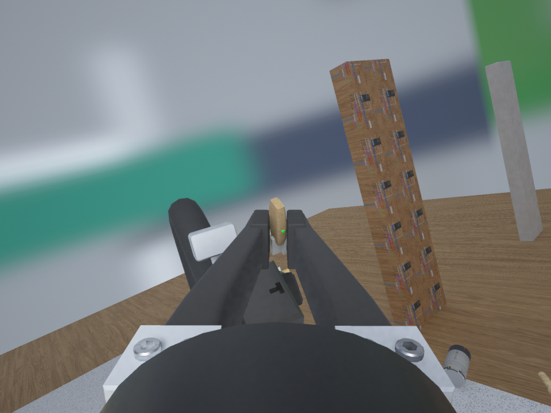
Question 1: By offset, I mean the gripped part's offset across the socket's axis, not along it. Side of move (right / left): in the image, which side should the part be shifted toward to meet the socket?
Left

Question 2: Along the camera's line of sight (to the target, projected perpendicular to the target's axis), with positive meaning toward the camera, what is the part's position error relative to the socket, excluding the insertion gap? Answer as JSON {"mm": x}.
{"mm": 1.6}

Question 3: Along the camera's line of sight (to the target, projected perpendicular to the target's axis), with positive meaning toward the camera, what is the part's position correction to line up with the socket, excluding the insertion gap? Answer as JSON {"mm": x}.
{"mm": -1.6}
